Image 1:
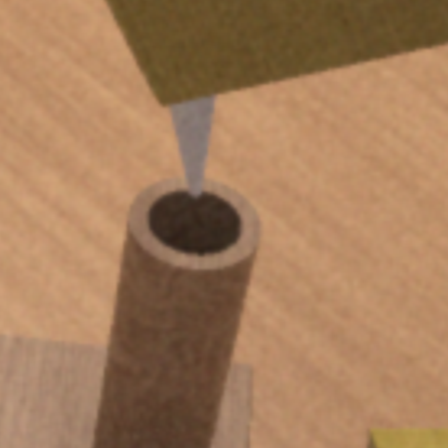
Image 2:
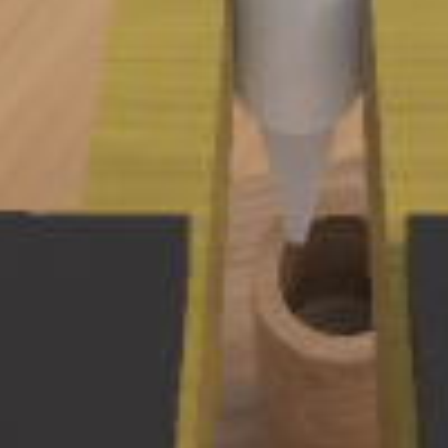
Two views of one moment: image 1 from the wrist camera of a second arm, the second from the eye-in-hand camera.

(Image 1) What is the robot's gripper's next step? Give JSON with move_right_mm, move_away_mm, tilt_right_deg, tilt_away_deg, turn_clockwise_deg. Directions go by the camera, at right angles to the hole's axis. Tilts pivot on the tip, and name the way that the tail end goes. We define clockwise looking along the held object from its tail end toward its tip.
{"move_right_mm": 0.7, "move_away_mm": 4.7, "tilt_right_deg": 10, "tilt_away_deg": -1, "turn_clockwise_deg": 0}
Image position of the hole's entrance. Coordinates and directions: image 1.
(194, 222)
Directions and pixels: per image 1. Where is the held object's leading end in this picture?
(195, 191)
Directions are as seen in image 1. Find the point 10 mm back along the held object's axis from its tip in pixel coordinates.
(193, 134)
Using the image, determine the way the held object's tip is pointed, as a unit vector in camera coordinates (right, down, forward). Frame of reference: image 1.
[0.13, 0.68, 0.72]
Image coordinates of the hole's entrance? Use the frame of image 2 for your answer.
(343, 274)
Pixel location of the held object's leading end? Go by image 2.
(297, 236)
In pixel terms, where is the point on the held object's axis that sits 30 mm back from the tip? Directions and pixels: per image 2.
(298, 48)
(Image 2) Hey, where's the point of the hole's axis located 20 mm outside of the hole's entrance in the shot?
(348, 196)
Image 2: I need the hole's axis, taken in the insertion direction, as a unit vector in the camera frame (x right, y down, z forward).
[0.03, 0.54, 0.84]
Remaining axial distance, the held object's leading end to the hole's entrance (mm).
10 mm
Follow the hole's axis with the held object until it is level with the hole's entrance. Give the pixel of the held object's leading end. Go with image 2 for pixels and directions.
(297, 273)
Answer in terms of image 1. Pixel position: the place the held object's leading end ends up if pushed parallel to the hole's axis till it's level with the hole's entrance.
(185, 243)
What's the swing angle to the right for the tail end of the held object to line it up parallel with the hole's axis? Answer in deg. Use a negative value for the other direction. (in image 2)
0
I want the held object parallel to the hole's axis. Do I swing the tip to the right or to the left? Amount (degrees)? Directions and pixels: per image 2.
0°
